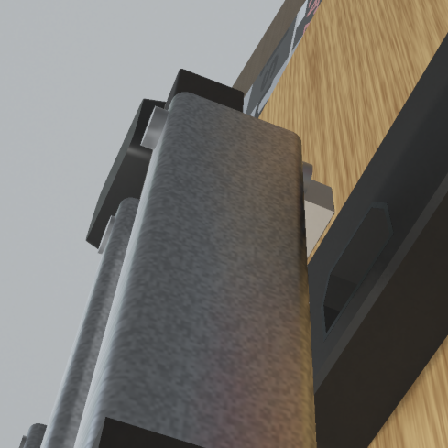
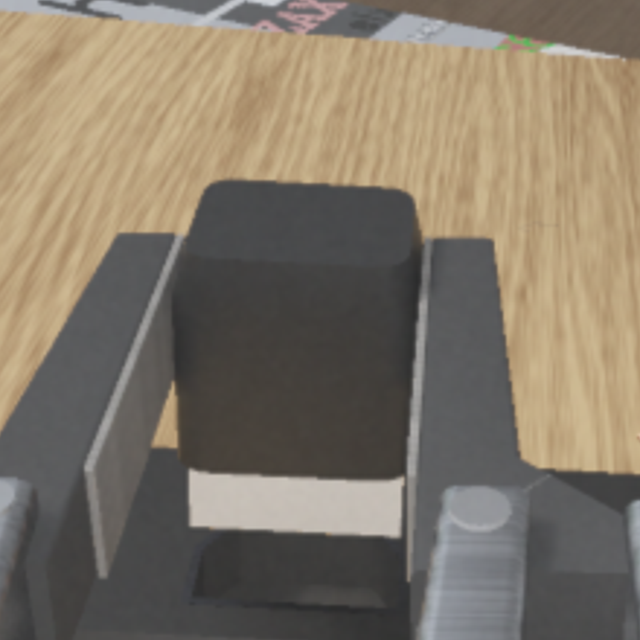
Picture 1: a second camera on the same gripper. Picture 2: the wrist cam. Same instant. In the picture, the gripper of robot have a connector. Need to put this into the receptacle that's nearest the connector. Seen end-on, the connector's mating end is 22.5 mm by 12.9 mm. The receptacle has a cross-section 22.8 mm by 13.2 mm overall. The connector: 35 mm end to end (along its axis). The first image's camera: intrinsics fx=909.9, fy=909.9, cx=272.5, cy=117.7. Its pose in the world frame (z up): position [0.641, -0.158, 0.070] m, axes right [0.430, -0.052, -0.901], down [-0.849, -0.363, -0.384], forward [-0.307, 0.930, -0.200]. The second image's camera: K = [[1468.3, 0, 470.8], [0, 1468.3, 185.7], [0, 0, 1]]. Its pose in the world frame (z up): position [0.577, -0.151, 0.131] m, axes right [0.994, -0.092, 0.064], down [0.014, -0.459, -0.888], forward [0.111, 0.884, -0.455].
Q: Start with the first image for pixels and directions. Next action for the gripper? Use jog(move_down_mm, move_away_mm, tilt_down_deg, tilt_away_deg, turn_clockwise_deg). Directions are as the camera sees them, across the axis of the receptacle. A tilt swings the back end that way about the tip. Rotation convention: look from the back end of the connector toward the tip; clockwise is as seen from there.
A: jog(0.0, 0.0, 0, 0, 0)
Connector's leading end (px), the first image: (303, 242)
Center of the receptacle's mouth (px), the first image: (353, 262)
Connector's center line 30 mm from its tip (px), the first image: (142, 179)
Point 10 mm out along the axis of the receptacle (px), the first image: (302, 242)
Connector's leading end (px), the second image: (302, 494)
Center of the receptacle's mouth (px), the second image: (300, 562)
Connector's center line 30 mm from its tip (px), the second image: (303, 262)
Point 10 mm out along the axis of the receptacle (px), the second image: (301, 493)
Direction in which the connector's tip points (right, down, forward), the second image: [-0.06, 0.89, 0.45]
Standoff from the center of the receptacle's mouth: 9.8 mm
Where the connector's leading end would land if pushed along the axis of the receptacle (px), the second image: (301, 562)
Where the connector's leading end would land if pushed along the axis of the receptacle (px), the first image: (353, 262)
